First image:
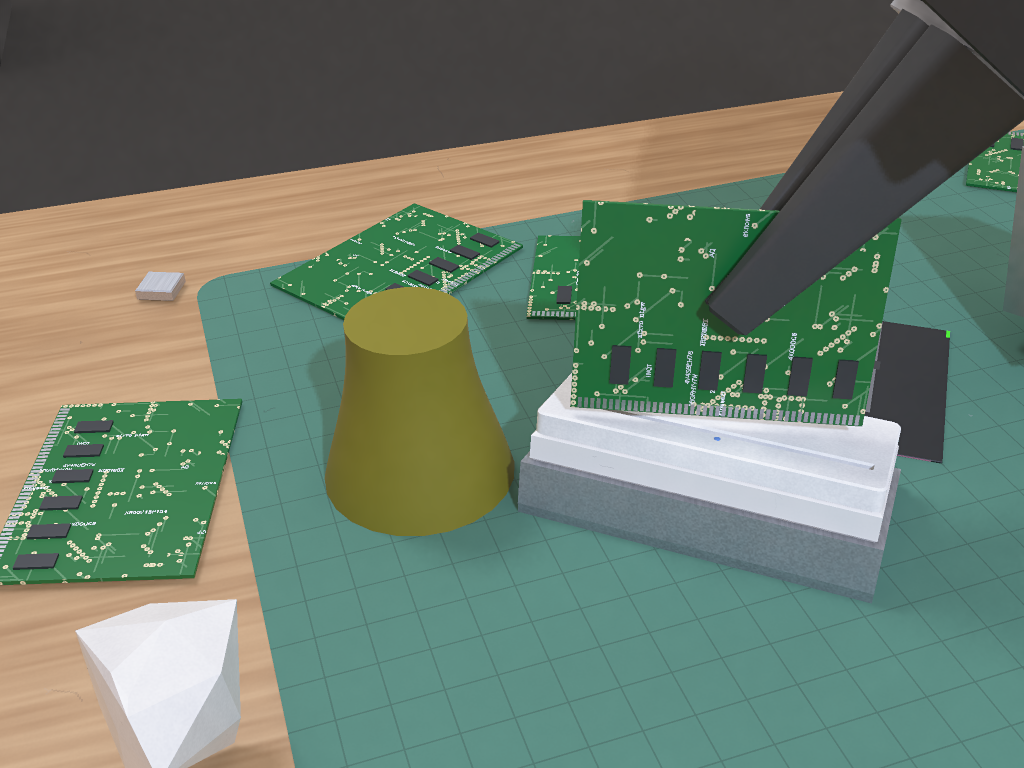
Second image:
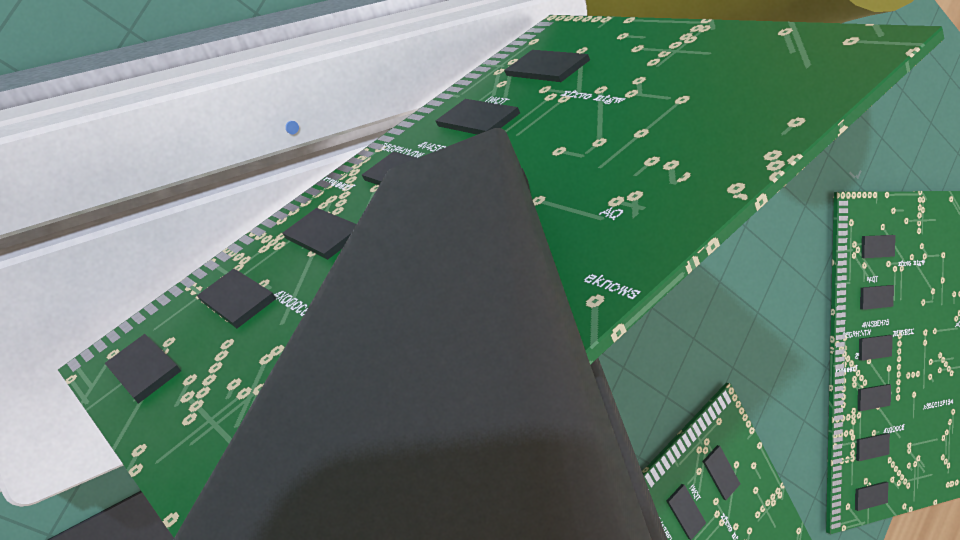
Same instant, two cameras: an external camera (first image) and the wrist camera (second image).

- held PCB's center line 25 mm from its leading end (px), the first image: (723, 345)
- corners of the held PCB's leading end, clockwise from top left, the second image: (72, 358), (538, 21), (542, 30), (79, 366)
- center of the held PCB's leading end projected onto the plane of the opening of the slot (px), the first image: (713, 427)
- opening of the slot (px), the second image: (298, 159)
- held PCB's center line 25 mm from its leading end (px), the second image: (419, 205)
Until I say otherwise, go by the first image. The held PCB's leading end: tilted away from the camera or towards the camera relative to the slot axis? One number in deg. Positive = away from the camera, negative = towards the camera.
2
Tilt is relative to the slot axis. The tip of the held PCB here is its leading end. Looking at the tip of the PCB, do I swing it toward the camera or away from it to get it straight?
Toward
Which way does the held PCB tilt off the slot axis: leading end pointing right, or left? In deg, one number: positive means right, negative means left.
1
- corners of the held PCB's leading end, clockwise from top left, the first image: (577, 405), (853, 424), (854, 426), (577, 407)
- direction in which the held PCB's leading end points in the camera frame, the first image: [-0.03, 0.89, 0.45]
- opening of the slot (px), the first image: (720, 433)
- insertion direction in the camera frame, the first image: [-0.06, 0.91, 0.42]
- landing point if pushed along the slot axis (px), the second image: (321, 171)
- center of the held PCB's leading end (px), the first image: (714, 415)
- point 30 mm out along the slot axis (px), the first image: (733, 346)
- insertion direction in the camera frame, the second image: [-0.56, -0.27, 0.78]
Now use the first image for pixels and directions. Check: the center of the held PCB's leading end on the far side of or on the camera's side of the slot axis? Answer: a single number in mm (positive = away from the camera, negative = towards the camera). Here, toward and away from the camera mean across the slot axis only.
3
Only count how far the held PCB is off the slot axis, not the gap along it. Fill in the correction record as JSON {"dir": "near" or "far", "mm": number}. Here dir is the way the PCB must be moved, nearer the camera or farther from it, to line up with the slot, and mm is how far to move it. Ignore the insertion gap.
{"dir": "near", "mm": 3}
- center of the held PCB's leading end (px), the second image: (332, 176)
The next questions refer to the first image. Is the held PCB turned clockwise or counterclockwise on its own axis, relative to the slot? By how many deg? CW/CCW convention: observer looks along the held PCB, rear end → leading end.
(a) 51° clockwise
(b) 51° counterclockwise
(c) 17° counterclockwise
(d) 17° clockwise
c
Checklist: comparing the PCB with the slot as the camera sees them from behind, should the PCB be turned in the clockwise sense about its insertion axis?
Yes
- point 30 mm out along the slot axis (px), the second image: (397, 201)
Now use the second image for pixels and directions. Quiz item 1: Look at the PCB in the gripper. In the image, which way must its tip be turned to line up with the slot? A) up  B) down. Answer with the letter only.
A
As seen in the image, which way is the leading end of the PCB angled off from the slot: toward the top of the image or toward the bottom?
bottom
